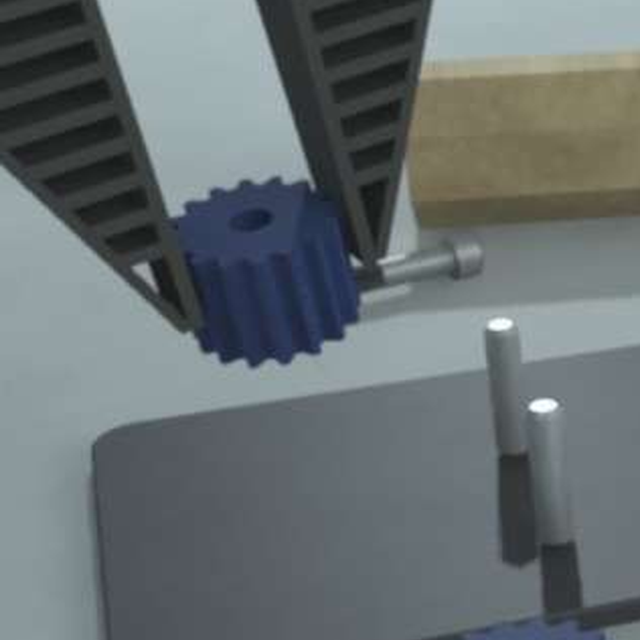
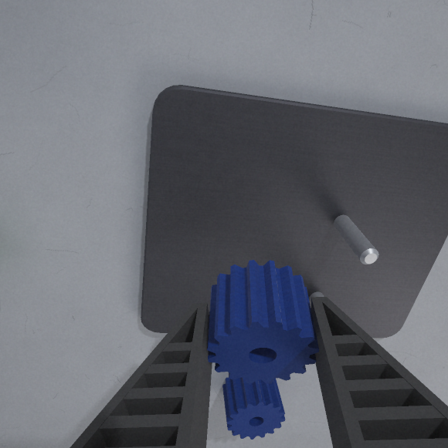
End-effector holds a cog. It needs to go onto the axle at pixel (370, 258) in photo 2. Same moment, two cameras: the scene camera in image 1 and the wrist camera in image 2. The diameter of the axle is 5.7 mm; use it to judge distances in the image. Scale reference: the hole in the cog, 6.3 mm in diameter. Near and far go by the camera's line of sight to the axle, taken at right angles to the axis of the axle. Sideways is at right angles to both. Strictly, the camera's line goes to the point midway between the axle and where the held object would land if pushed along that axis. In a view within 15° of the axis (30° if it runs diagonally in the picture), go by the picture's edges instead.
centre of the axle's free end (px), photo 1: [500, 324]
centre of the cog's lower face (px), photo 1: [278, 320]
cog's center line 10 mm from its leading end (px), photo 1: [263, 264]
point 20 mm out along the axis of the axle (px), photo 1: [487, 207]
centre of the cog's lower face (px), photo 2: [258, 293]
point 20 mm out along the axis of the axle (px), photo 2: [408, 305]
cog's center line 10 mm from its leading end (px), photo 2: [260, 326]
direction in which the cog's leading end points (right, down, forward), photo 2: [0.01, -0.61, 0.79]
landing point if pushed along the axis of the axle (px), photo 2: [252, 272]
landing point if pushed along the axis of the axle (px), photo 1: [287, 374]

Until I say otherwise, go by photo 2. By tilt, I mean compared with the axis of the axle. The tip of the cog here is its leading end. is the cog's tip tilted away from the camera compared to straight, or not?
no

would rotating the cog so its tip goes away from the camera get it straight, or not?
yes

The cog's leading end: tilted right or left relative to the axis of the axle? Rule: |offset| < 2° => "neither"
right
